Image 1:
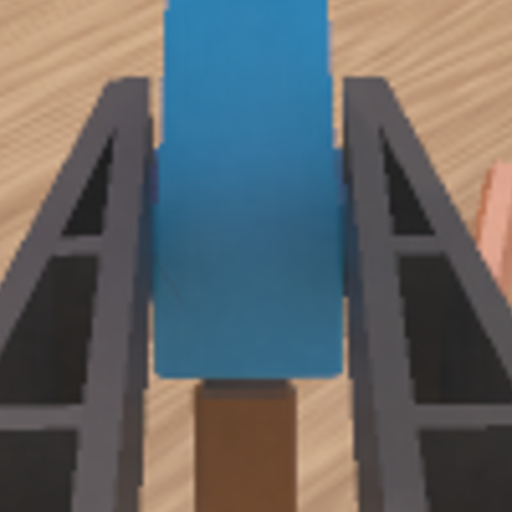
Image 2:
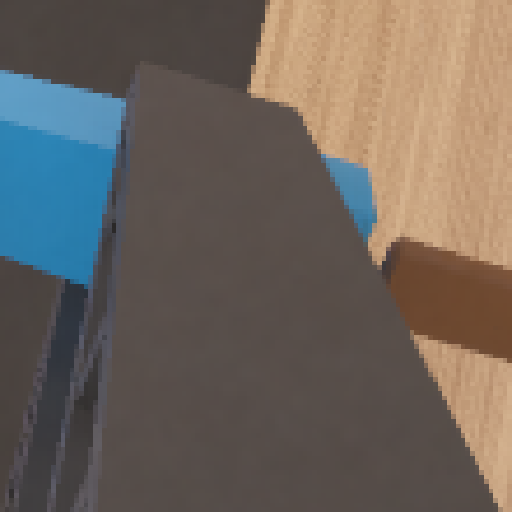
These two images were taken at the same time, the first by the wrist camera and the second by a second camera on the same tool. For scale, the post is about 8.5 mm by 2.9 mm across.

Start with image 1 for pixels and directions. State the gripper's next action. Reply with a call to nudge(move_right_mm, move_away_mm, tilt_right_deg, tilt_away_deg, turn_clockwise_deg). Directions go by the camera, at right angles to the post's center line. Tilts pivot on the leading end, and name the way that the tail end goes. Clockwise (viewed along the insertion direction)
nudge(-0.3, -0.1, 0, 0, 0)
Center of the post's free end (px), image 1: (245, 383)
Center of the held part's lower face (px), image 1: (248, 348)
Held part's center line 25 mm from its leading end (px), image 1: (247, 70)
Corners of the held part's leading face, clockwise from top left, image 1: (157, 317), (339, 316), (343, 379), (153, 381)
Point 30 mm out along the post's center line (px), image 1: (243, 51)
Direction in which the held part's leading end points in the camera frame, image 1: [0.00, 0.90, 0.44]
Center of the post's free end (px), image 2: (378, 276)
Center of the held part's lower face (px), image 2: (344, 262)
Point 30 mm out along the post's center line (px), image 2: (48, 178)
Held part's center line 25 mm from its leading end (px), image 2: (69, 180)
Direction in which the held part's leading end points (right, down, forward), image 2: [0.95, 0.29, 0.15]
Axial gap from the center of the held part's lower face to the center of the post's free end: 3.3 mm
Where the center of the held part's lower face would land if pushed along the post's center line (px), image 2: (379, 273)
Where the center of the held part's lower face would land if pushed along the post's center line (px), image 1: (248, 382)
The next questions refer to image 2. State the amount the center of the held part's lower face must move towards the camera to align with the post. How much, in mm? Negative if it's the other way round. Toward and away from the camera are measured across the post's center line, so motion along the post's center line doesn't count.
0.0
